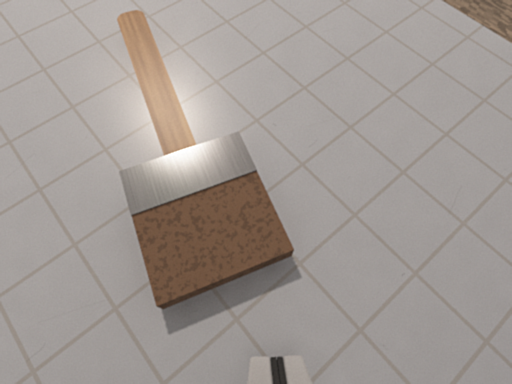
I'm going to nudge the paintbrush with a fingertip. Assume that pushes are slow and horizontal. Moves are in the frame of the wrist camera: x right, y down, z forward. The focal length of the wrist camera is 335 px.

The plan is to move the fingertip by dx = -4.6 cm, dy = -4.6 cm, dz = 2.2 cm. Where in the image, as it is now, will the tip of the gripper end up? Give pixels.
(178, 249)

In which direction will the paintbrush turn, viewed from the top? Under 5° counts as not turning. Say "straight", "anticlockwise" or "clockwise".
clockwise
